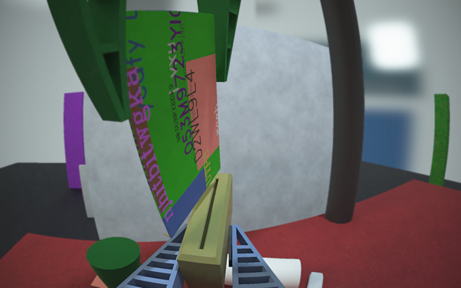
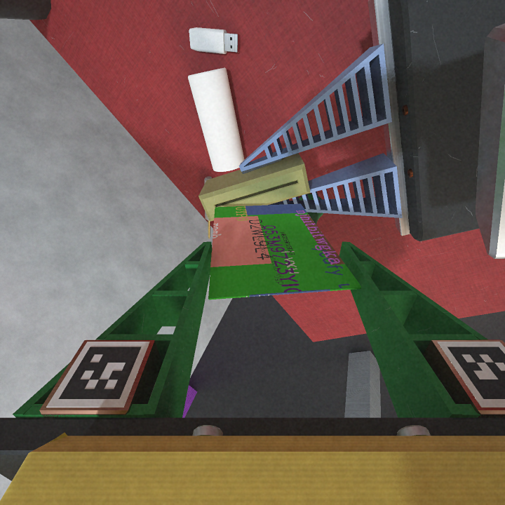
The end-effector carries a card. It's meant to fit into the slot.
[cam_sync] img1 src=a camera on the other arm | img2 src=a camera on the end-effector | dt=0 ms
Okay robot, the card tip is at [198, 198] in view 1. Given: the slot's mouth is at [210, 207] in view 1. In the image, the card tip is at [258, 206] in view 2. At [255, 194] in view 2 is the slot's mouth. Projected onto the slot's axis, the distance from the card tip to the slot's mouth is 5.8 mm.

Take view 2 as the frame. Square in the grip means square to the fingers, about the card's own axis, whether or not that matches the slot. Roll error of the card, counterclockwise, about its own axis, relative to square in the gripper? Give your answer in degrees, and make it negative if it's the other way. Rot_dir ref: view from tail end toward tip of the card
0
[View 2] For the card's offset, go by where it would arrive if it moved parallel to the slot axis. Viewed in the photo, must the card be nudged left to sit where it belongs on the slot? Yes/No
Yes
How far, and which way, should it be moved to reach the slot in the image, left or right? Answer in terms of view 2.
2.0 mm left
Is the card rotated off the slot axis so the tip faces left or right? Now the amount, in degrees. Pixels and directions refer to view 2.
7° left
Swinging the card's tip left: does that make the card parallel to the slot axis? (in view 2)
no
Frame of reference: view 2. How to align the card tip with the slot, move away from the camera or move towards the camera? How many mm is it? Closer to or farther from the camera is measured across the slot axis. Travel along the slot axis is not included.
5.3 mm towards
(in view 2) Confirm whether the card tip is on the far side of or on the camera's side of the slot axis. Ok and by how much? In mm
5.3 mm to the far side
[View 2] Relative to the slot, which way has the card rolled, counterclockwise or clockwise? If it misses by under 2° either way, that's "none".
clockwise
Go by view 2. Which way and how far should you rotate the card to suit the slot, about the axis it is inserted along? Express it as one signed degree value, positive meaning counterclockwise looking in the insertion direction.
+17°
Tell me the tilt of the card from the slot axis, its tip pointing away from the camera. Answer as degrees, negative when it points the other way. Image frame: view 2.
2
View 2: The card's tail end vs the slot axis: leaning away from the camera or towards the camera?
towards
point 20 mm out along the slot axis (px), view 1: [207, 176]
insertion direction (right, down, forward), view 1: [0.01, 0.91, 0.42]
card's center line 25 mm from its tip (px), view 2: [263, 222]
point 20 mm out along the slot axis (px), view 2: [255, 207]
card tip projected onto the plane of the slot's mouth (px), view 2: [258, 202]
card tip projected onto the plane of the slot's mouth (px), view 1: [200, 206]
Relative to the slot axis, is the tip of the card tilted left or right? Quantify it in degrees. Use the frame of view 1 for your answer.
1° right
